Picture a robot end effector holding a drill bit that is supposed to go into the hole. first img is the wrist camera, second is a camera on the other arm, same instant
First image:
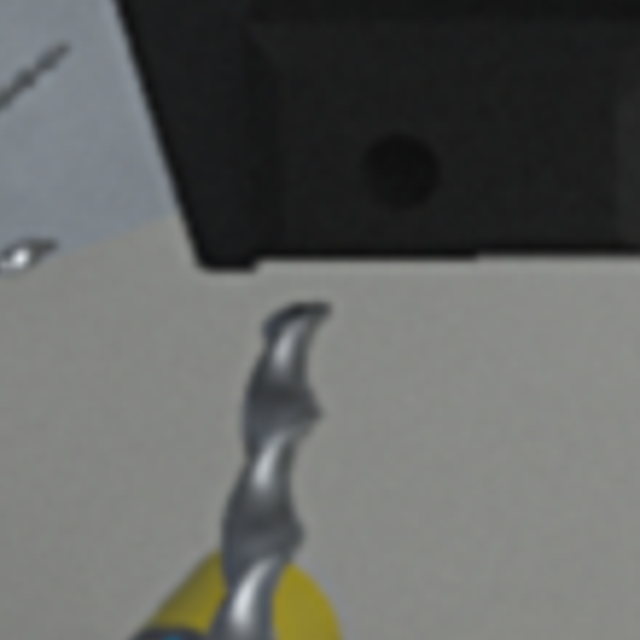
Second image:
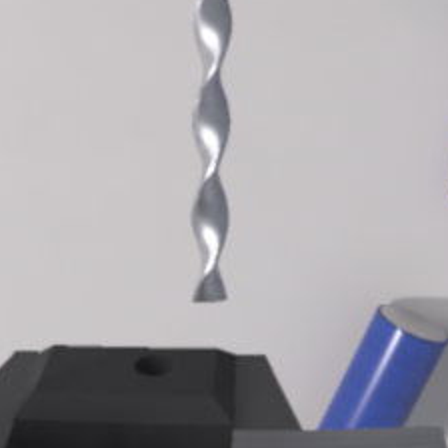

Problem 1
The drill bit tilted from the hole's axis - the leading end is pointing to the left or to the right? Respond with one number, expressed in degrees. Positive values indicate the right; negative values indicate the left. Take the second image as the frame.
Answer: -2
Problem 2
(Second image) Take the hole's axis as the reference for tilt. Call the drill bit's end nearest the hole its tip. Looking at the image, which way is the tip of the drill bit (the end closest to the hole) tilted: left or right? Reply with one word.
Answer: left
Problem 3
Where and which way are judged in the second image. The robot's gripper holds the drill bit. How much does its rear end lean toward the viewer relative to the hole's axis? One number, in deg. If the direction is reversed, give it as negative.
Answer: -10
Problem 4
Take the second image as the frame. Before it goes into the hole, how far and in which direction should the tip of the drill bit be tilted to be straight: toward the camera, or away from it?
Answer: 10° away from the camera
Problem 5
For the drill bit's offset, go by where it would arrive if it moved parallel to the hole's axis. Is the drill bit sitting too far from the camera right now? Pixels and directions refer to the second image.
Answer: Yes
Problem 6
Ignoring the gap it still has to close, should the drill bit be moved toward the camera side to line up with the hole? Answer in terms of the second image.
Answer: Yes
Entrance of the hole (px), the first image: (400, 172)
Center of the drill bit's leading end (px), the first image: (296, 319)
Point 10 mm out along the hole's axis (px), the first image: (393, 235)
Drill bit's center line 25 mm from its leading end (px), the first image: (253, 606)
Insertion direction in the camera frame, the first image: [-0.08, -0.28, 0.96]
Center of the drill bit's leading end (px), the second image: (209, 300)
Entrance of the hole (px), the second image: (154, 365)
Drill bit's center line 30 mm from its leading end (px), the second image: (212, 29)
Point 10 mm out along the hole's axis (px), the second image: (148, 282)
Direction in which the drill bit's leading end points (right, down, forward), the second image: [-0.02, 0.99, 0.10]
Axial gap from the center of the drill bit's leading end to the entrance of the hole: 0.45 cm
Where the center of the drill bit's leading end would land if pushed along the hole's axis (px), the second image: (210, 334)
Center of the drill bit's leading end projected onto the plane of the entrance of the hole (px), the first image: (302, 289)
